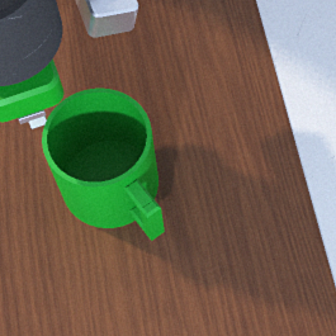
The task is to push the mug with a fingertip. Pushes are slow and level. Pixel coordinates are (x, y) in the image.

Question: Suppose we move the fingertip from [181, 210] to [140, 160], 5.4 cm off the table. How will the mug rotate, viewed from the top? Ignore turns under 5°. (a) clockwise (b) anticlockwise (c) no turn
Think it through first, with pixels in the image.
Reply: In the image, it goes mostly up.
The center of mass is at [109, 170]. Projected to the push's height, it's at [106, 159].
The push's line passes right of the center of mass.
Pushing up, right of the center of mass, turns it counterclockwise.
Answer: b
